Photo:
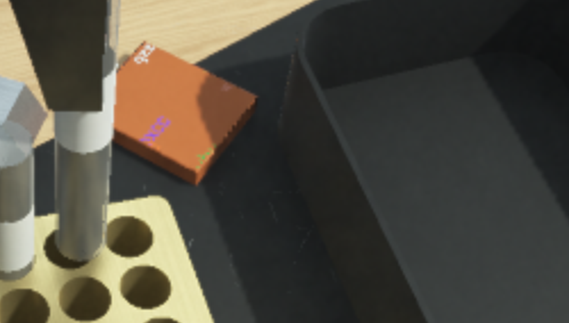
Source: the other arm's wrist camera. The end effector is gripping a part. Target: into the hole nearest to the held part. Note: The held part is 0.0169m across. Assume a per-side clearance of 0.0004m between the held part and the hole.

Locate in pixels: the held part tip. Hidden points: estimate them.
(80, 242)

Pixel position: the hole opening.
(69, 247)

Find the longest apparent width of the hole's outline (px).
52

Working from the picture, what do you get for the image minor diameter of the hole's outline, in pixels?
43

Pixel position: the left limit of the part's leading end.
(58, 241)

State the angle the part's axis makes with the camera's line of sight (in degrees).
37.1

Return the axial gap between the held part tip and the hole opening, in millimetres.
3.5

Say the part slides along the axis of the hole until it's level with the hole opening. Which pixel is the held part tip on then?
(80, 248)

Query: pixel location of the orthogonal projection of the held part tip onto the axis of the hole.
(69, 241)

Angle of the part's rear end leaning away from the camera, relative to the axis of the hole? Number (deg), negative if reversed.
2.3

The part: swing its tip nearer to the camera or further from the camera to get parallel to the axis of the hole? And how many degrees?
2.3° further

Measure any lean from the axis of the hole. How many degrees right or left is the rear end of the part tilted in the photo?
1.7° left.
